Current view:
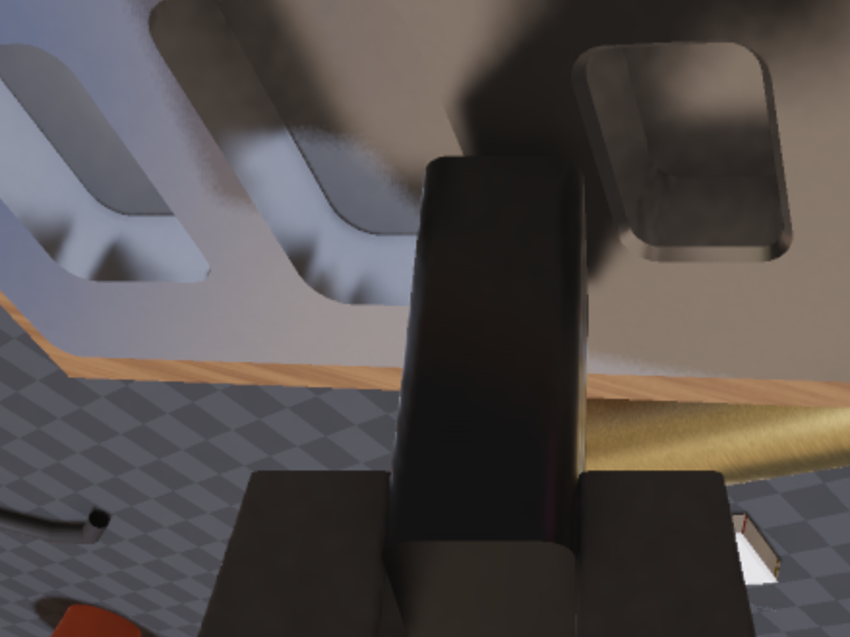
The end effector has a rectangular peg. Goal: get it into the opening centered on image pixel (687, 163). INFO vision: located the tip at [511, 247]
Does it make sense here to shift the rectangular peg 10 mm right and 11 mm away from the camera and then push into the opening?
Not yet. That move goes the wrong way. Tilt the rectangular peg's rear end 12° left and 6° away from the camera, pivoting on its tip. Twist it 13° counterclockwise, as seen from its rear end. Shift the rectangular peg 10 mm right and 11 mm towards the camera. Then push it straight in.
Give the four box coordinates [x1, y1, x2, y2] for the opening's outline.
[575, 48, 785, 255]
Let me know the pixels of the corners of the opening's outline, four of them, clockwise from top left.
[575, 57], [755, 48], [785, 255], [633, 254]
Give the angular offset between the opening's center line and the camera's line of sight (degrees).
44°
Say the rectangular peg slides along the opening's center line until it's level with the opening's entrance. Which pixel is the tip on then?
[520, 220]
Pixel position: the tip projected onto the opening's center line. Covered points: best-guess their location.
[679, 191]
